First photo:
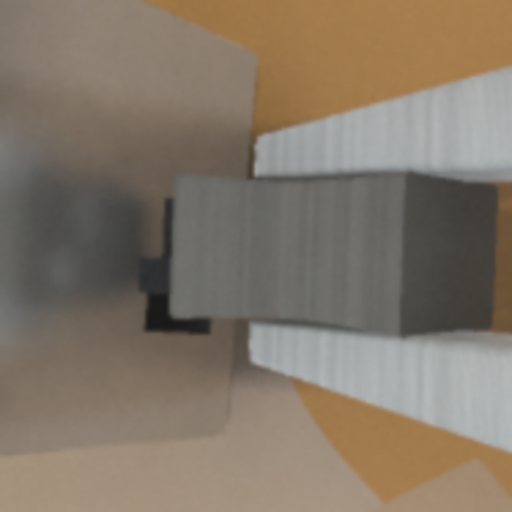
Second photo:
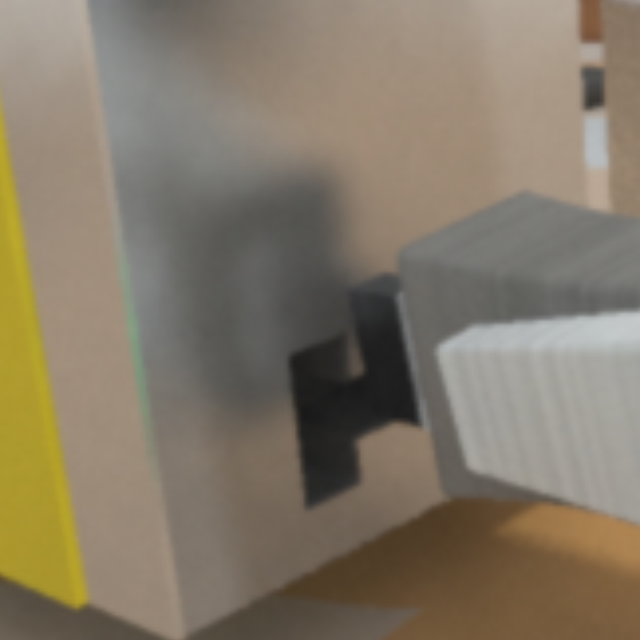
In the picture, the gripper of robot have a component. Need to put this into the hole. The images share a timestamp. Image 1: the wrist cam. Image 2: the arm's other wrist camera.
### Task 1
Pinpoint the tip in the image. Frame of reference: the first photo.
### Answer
(171, 244)

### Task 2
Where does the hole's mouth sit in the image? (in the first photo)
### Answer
(183, 279)

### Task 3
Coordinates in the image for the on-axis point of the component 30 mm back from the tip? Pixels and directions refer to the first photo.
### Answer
(401, 254)

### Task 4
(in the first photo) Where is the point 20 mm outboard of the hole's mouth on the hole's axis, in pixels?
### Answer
(328, 288)

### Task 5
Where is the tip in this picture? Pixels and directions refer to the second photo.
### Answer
(405, 328)

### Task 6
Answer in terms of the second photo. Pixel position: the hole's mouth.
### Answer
(358, 407)

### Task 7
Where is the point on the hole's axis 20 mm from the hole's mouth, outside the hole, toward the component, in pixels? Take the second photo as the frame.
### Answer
(551, 461)

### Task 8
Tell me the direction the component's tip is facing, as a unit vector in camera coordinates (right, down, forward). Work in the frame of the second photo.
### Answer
[-0.79, -0.13, 0.60]

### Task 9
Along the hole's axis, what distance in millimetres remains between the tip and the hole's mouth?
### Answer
2 mm

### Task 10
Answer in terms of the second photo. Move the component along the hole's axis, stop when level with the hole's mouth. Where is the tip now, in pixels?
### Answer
(384, 323)

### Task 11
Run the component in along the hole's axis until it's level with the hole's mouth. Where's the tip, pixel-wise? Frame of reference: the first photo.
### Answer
(154, 244)

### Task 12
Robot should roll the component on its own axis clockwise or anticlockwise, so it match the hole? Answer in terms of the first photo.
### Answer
clockwise

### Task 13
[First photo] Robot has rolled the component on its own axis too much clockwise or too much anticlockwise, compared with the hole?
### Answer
anticlockwise

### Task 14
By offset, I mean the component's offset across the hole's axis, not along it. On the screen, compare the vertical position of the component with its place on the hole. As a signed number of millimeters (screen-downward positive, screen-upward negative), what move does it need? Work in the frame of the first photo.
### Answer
+4 mm

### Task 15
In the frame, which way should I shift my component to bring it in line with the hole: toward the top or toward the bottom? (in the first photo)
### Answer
bottom

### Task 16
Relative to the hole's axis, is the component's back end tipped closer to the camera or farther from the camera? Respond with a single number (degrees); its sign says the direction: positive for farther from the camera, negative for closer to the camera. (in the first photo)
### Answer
-3

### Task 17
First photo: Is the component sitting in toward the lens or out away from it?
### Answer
in

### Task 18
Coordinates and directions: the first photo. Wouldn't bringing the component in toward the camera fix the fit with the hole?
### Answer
No

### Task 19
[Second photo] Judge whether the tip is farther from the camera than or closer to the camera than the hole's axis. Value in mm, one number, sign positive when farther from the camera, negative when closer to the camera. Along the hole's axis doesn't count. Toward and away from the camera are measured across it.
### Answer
0
